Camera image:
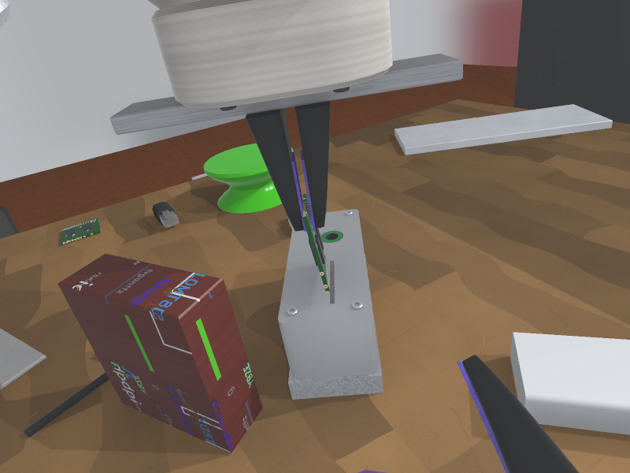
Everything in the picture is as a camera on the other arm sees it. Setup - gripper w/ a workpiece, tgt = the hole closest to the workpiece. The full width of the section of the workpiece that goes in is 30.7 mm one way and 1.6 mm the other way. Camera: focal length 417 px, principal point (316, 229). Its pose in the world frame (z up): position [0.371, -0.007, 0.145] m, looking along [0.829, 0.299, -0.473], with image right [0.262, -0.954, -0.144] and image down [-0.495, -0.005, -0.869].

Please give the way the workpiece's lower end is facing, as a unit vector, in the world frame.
[-0.08, -0.16, -0.98]
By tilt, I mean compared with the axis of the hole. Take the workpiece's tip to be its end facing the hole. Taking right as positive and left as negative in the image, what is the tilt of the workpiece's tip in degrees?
7.3°
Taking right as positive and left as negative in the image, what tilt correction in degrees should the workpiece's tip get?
-7.3°
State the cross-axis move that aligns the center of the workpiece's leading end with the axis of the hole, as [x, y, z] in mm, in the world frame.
[1.3, -1.7, 0.0]
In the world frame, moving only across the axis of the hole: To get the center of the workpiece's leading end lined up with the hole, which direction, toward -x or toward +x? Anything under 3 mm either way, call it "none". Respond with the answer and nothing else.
none
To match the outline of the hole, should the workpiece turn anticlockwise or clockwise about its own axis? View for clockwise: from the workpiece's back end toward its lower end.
clockwise
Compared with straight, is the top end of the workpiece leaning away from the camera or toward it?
Away
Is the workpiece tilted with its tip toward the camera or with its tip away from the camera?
It's tilted 7.3° with its tip toward the camera.
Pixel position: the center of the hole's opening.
(332, 280)
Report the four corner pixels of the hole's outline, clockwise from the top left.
(329, 261), (334, 260), (334, 303), (329, 304)
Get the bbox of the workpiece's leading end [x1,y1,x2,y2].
[323, 258, 330, 293]
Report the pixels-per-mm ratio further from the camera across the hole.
1.4
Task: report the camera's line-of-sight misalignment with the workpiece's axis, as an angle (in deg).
63.1
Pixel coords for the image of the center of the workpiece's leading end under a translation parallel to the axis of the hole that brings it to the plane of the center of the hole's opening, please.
(327, 282)
